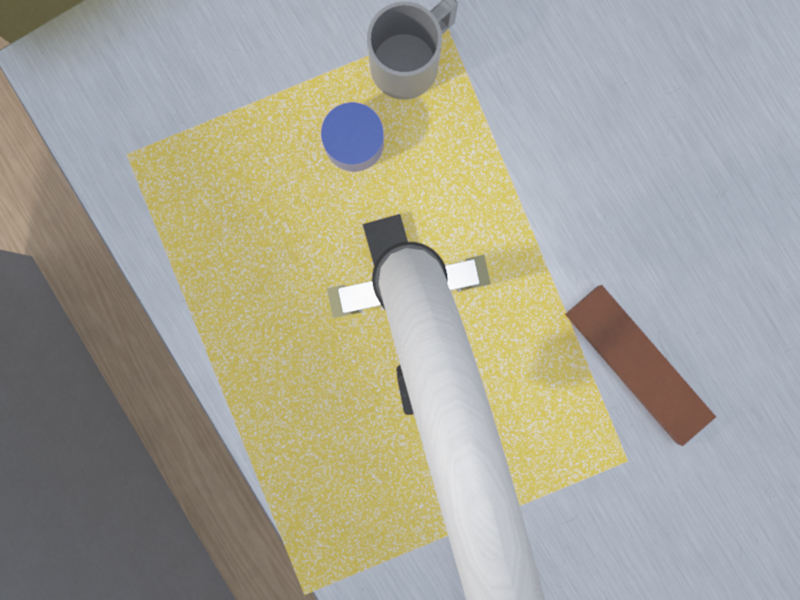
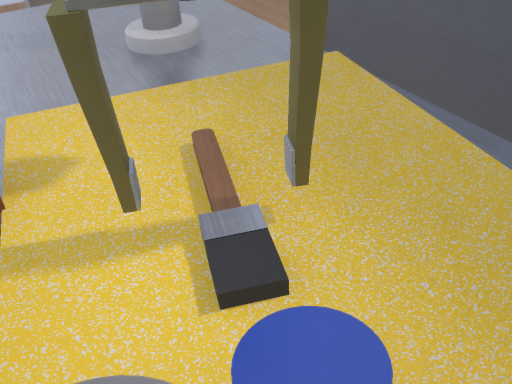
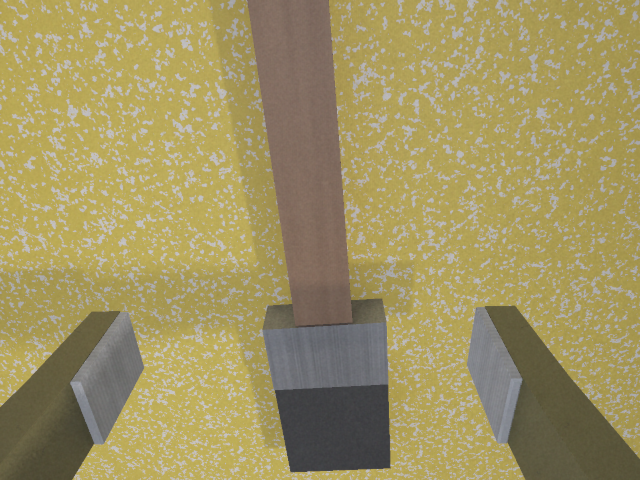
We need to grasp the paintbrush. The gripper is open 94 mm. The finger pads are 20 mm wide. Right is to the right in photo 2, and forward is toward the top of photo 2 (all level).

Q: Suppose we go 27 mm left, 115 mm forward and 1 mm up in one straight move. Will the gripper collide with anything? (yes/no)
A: no
